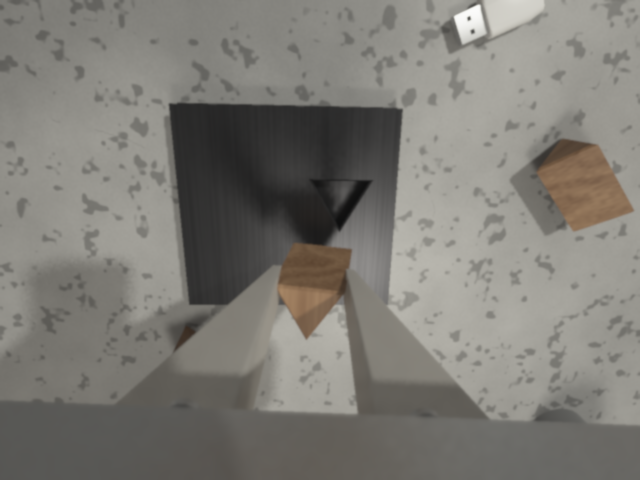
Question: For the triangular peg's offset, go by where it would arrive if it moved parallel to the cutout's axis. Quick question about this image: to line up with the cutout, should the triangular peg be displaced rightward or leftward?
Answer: It should be displaced rightward.
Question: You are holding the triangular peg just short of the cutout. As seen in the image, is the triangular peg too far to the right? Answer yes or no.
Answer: No
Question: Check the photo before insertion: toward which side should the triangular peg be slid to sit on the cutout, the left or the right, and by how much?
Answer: The right, 12.1 mm
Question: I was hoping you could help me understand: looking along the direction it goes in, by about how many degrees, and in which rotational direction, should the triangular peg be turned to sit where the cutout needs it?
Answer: 2° counterclockwise
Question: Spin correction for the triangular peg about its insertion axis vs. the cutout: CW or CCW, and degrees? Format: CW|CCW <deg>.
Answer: CCW 2
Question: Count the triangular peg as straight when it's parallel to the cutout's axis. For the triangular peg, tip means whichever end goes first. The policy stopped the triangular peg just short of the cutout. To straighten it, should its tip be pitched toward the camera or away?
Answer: Its tip should be pitched away from the camera.
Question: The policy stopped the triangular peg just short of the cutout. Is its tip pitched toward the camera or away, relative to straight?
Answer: Its tip is pitched toward the camera.
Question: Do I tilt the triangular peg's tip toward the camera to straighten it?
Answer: No.
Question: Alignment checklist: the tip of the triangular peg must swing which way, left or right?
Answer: left
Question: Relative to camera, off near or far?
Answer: Far
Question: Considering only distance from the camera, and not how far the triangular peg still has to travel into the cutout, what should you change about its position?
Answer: Move it closer to the camera
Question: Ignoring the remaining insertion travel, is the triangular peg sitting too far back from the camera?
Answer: Yes.
